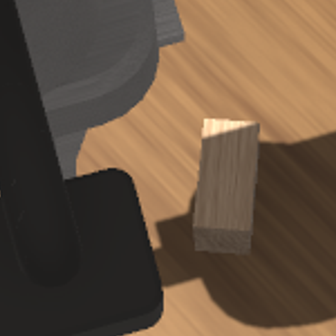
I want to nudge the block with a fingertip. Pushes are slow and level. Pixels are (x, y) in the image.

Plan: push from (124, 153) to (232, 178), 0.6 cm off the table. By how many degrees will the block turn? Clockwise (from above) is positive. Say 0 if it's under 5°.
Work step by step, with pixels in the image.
In the image, it goes mostly right.
The center of mass is at (227, 187). Projected to the push's height, it's at (227, 194).
The push's line passes above the center of mass.
Pushing right, above the center of mass, turns it clockwise.
Answer: 44
